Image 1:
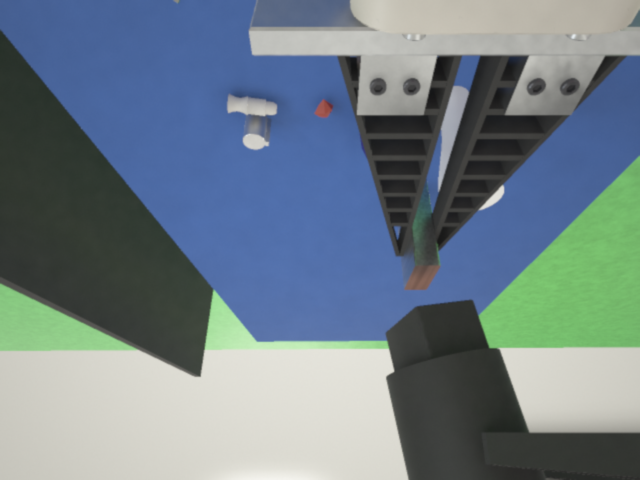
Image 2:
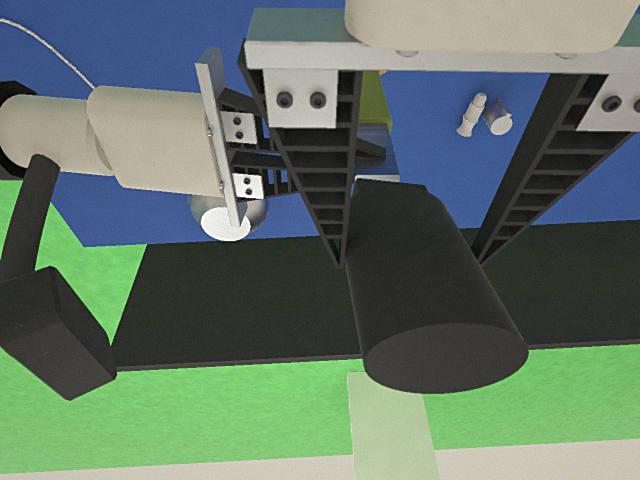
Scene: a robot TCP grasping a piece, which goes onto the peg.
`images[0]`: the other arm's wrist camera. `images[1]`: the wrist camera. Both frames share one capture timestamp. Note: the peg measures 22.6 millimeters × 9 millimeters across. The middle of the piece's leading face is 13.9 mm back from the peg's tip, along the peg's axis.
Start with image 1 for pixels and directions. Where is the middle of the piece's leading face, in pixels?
(425, 317)
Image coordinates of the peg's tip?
(421, 278)
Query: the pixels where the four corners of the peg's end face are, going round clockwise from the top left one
(415, 265), (441, 265), (426, 289), (403, 289)
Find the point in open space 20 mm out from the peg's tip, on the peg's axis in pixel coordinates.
(428, 332)
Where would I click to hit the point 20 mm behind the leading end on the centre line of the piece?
(441, 375)
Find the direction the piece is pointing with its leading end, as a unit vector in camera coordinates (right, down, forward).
[-0.16, -0.88, 0.44]
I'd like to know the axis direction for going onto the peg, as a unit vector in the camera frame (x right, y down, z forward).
[0.00, -0.87, 0.49]
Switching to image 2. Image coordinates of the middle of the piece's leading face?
(386, 199)
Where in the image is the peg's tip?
(376, 182)
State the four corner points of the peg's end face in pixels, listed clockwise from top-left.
(355, 175), (400, 175), (397, 188), (354, 189)
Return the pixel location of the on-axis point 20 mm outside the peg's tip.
(381, 209)
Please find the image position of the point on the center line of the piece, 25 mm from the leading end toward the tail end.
(397, 230)
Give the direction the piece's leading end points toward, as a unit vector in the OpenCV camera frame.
[-0.08, -0.61, 0.79]
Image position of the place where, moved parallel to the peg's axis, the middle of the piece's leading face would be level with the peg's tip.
(382, 181)
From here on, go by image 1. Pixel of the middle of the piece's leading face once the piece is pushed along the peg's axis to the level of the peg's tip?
(420, 281)
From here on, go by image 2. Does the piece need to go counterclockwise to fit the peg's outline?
Yes
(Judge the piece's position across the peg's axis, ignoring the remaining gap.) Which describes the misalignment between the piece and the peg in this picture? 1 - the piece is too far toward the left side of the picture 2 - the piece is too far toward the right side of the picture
2
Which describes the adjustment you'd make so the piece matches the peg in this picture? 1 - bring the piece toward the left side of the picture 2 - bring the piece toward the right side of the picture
1
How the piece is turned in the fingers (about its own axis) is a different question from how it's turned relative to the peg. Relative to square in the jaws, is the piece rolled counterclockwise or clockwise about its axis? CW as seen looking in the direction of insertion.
Clockwise
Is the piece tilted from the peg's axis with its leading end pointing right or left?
Left
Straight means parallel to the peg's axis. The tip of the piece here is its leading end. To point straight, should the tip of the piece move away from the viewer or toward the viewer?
toward
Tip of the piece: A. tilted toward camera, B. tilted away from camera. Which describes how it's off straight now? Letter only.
B
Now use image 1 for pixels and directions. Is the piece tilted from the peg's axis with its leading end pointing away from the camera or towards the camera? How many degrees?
5.3° towards
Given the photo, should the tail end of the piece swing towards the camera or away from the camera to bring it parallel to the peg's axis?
Towards
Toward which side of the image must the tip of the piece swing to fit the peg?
Right
